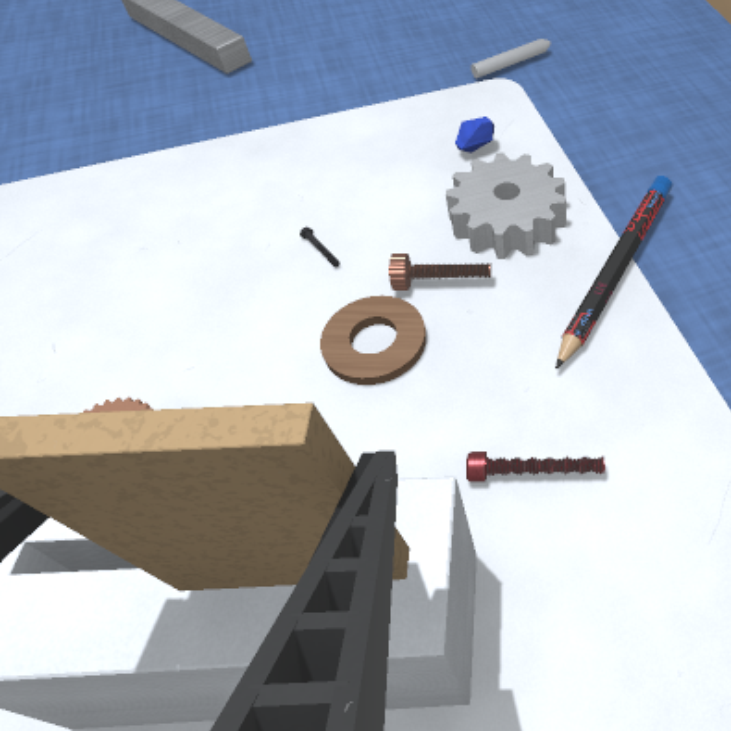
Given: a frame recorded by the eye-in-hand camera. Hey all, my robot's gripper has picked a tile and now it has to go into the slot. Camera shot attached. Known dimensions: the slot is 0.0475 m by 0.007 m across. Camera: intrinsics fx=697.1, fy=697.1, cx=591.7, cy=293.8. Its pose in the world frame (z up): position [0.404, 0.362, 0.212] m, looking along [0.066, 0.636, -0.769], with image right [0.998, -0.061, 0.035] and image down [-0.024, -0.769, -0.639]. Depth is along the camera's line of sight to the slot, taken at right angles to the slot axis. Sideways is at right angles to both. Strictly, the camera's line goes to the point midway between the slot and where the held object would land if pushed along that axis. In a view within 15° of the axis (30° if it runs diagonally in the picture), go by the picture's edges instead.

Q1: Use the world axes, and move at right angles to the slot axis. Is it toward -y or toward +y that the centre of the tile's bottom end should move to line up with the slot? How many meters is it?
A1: 0.0071 m +y
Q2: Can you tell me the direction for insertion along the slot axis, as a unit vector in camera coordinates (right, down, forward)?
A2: [-0.03, 0.64, 0.77]
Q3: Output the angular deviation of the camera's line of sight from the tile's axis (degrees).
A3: 27
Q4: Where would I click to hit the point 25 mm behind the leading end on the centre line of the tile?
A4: [250, 529]
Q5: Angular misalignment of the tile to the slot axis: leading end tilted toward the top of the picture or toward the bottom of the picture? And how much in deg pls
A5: 3° up
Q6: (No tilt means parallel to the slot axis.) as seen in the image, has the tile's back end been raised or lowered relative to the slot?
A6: it's been lowered.
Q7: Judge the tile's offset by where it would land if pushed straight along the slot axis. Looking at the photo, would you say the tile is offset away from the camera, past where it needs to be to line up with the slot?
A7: No
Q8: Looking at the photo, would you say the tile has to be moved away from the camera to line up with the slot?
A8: Yes
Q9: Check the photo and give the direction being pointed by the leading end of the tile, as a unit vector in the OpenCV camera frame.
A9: [0.00, 0.61, 0.79]
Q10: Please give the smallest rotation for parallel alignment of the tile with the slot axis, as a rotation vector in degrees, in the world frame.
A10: [-2, 2, 0]
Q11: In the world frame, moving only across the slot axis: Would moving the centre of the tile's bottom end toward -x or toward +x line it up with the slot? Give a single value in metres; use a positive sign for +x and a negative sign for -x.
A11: -0.0384
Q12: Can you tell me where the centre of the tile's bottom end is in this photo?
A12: [296, 569]
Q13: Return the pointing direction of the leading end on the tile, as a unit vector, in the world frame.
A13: [0.04, 0.04, -1.00]
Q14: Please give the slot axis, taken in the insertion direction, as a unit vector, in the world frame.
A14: [0.00, 0.00, -1.00]
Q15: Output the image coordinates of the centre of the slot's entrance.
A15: [130, 552]
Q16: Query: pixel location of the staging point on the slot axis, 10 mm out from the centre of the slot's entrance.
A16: [107, 535]
